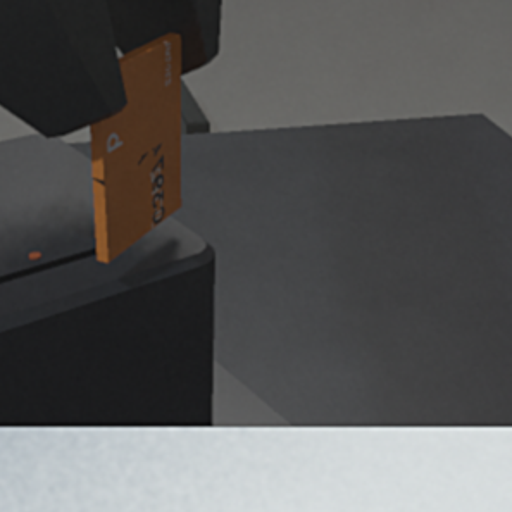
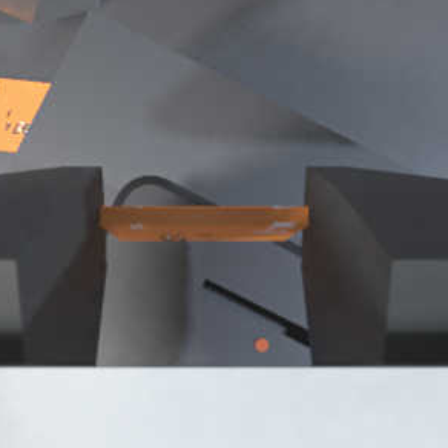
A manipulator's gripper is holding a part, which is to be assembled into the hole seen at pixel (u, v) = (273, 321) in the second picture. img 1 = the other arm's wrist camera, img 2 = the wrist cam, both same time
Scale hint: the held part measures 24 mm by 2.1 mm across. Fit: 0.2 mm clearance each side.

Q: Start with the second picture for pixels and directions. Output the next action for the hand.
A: Turn the part 26.7 degrees clockwise, as seen from its back end. Move the part 11 mm right and 13 mm toward the bottom of the picture. Then slide it straight in.
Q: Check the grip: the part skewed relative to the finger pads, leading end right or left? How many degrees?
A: left, 0.4 degrees
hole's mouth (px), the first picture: (45, 266)
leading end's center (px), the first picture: (141, 232)
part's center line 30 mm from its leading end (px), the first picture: (136, 64)
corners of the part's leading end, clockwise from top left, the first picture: (97, 260), (171, 205), (181, 207), (108, 264)
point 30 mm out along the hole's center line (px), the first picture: (30, 100)
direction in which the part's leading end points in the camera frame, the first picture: [-0.03, 0.85, 0.53]
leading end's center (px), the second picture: (202, 233)
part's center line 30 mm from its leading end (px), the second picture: (204, 216)
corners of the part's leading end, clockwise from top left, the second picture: (121, 226), (283, 226), (283, 241), (121, 240)
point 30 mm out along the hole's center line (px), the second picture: (293, 327)
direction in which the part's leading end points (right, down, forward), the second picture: [-0.01, 0.06, 1.00]
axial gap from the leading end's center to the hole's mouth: 5 mm
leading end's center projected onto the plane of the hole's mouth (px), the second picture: (202, 236)
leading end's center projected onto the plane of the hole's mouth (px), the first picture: (142, 258)
